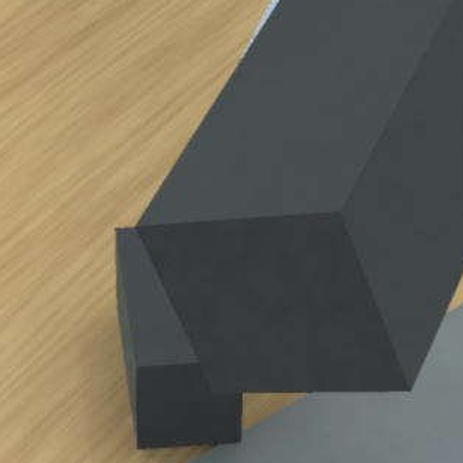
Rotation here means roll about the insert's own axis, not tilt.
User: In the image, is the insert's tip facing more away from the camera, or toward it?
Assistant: Toward

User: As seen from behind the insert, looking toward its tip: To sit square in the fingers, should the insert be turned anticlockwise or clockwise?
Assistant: Anticlockwise

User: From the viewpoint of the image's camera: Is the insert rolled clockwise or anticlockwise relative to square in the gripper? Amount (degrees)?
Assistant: Anticlockwise, 20°
